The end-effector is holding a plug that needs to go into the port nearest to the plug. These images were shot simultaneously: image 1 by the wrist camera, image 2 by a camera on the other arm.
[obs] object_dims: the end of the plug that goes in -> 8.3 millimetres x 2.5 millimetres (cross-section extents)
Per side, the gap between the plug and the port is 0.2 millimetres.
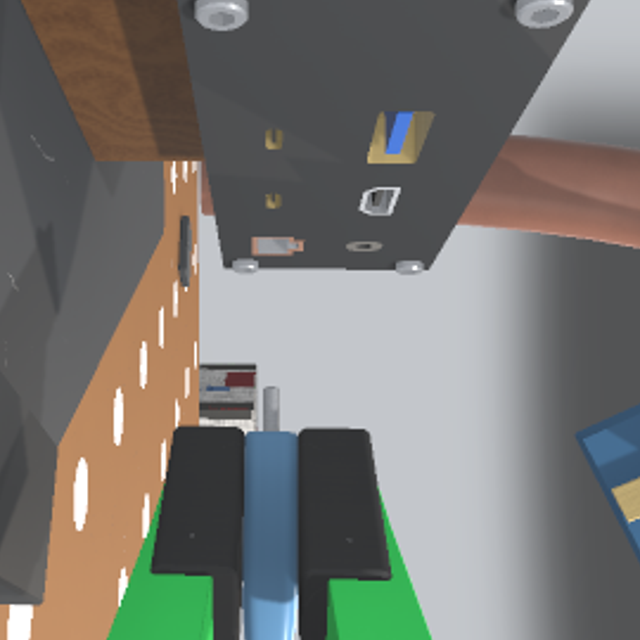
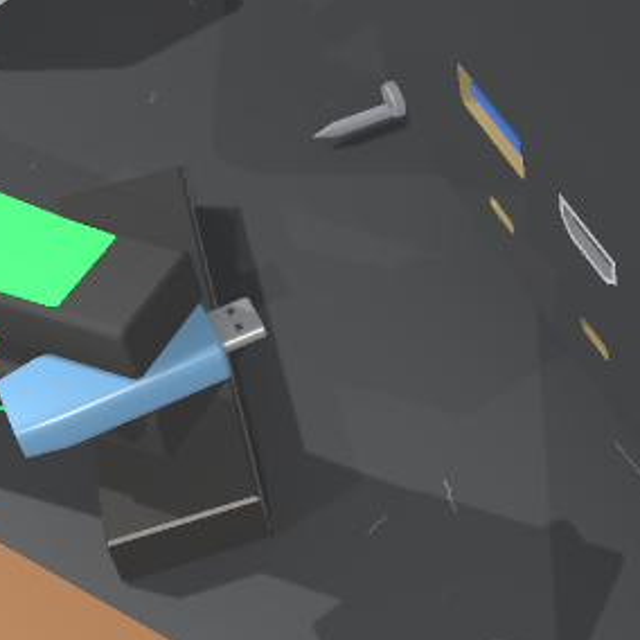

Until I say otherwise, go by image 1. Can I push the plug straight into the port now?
Yes. It's lined up and straight, so slide it straight in.
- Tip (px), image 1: x=271, y=390
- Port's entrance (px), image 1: x=274, y=139
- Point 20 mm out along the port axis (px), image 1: x=273, y=255
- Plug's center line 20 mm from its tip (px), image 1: x=270, y=522
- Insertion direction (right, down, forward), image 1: [0.02, -0.97, 0.24]
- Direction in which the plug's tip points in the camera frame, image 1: [0.03, -0.97, 0.24]
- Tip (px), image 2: x=257, y=315
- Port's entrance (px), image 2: x=501, y=214
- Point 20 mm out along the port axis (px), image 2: x=388, y=261
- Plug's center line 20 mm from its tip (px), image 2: x=129, y=369
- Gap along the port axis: 41.8 mm
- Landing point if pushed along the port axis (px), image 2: x=501, y=213
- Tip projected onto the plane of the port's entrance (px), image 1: x=273, y=139
